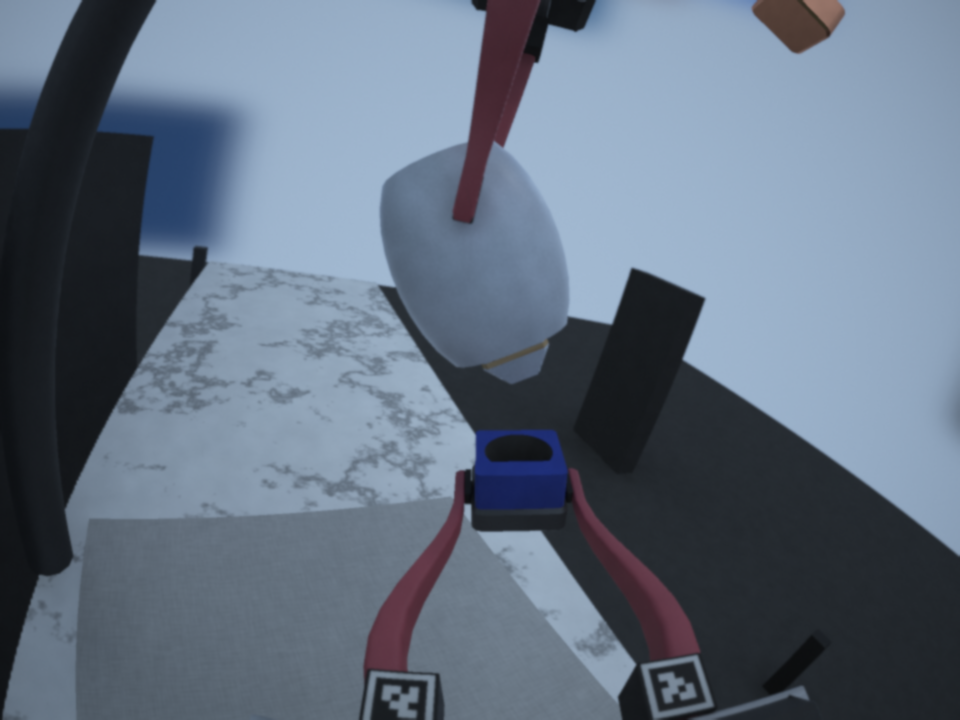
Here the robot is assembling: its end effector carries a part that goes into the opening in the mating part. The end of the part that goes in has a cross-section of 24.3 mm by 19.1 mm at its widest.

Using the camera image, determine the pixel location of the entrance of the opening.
[518, 451]
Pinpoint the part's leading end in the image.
[524, 376]
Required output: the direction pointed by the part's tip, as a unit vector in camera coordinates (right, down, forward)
[0.37, 0.91, 0.20]
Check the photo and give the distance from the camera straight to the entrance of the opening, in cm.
16.8 cm
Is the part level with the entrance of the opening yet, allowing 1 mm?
No
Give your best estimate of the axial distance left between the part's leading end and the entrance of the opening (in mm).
25.3 mm
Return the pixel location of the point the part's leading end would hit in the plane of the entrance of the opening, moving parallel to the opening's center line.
[521, 439]
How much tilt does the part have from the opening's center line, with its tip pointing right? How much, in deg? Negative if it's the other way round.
23
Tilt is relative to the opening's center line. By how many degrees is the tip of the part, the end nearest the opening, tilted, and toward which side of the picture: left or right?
23° to the right
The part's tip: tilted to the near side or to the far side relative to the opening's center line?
Near side
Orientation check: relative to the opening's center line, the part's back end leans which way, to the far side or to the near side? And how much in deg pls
Far side, 6°
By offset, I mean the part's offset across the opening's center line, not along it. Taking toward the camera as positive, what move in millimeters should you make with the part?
8.4 mm
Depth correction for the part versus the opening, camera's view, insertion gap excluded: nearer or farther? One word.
nearer
